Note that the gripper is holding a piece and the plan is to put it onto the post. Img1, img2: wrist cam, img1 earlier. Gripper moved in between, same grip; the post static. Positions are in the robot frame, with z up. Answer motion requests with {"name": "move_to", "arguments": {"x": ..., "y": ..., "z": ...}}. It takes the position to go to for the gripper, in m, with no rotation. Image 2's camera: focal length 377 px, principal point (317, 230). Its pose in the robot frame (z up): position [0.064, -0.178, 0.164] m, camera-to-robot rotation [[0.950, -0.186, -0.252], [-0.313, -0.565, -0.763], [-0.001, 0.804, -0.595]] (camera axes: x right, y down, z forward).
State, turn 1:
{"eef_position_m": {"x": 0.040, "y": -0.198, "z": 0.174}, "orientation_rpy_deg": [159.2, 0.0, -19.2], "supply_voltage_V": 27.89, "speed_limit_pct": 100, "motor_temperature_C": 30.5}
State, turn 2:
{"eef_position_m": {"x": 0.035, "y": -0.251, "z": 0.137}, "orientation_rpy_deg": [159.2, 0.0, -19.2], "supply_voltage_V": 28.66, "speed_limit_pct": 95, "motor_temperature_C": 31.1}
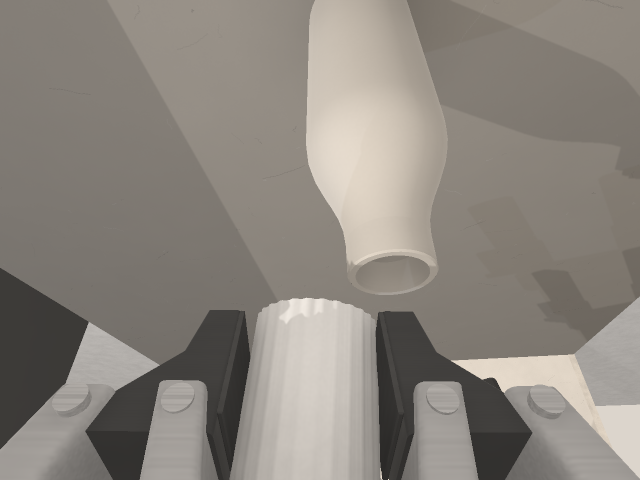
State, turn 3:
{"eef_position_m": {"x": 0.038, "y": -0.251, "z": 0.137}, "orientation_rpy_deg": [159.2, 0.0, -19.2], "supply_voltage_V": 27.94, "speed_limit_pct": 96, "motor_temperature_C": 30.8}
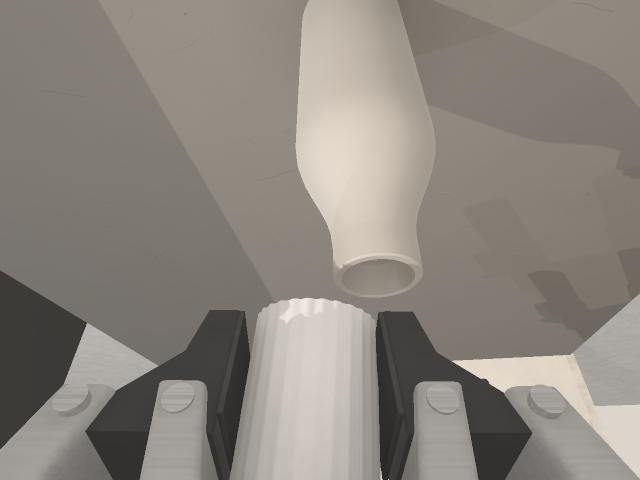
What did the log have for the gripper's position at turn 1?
{"x": 0.040, "y": -0.198, "z": 0.174}
